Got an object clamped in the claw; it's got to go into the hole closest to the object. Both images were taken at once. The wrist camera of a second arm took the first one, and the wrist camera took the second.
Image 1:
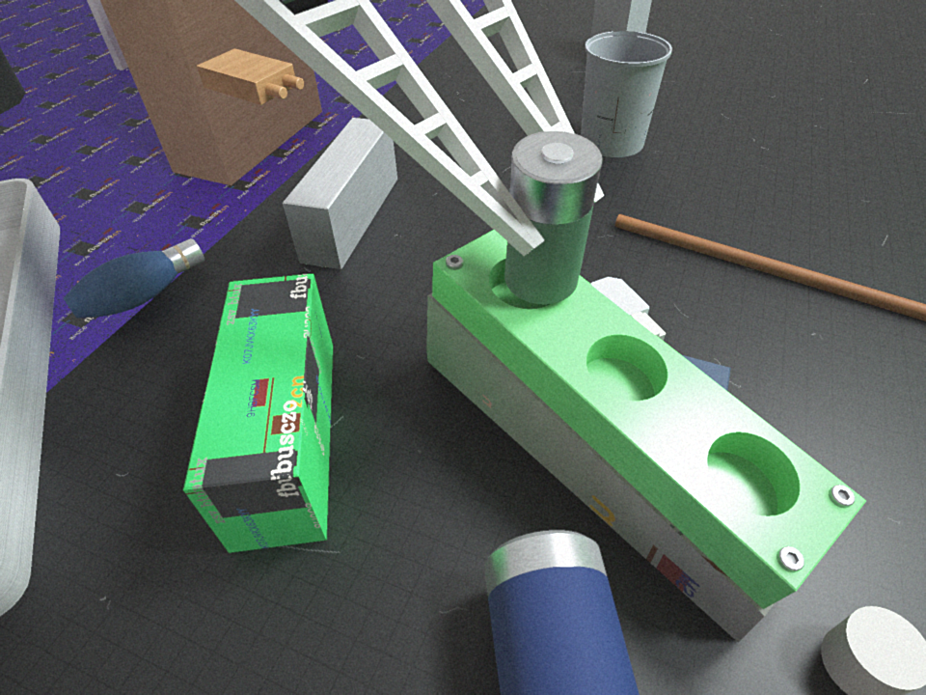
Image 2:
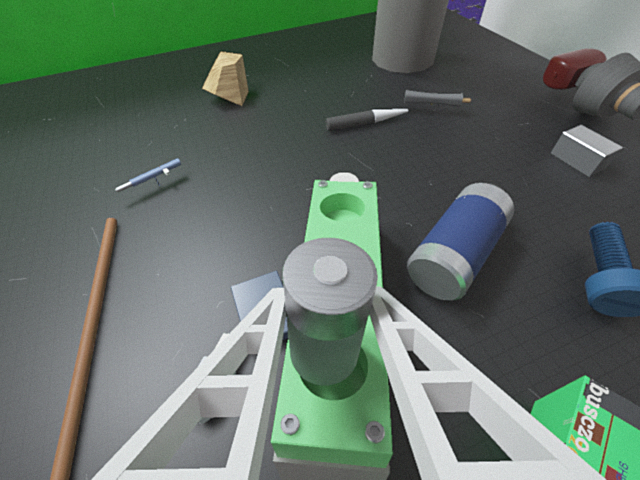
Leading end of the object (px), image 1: (541, 278)
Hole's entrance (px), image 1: (525, 281)
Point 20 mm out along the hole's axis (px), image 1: (534, 239)
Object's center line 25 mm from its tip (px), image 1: (548, 222)
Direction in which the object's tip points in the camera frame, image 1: [0.01, 0.62, 0.79]
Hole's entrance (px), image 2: (332, 363)
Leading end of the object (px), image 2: (323, 350)
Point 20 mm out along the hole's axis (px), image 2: (333, 336)
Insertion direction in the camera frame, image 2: [0.02, 0.72, 0.69]
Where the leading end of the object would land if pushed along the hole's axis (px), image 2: (323, 353)
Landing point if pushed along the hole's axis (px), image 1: (540, 283)

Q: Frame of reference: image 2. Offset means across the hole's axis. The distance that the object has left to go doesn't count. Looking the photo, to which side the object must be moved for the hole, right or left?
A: Right

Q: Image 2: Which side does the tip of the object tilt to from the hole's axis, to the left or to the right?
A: Left

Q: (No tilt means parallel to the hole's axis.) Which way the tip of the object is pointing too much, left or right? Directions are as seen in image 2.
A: It points too much to the left.

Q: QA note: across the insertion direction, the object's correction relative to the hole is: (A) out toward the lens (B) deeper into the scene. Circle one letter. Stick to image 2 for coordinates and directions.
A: A

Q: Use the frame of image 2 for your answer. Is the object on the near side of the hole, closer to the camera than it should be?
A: No

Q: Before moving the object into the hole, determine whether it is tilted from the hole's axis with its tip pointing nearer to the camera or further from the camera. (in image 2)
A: Further

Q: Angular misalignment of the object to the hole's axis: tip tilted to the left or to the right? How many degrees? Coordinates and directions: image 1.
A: Right, 4 degrees
